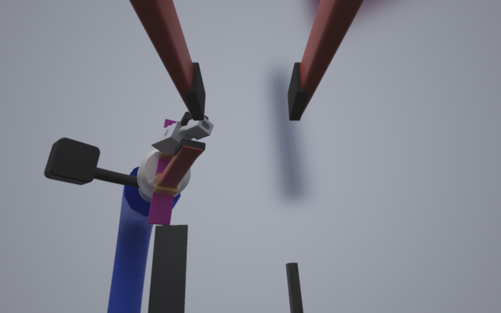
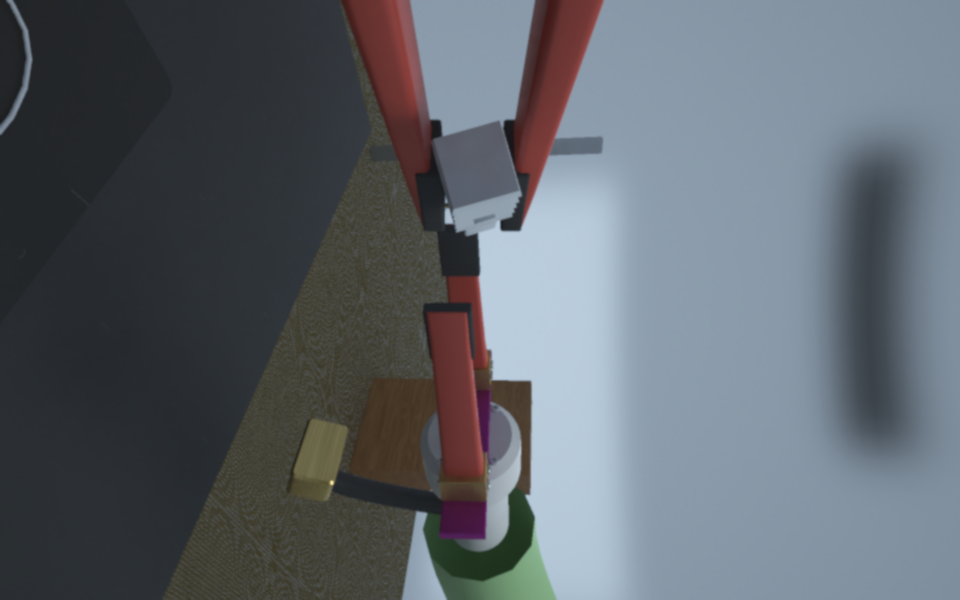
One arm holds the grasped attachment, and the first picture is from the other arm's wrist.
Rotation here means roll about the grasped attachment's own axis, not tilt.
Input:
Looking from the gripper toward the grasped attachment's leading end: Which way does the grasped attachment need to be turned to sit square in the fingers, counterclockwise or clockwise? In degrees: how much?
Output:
16 degrees clockwise
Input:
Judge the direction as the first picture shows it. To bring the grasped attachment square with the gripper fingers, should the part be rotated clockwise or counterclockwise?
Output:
Counterclockwise
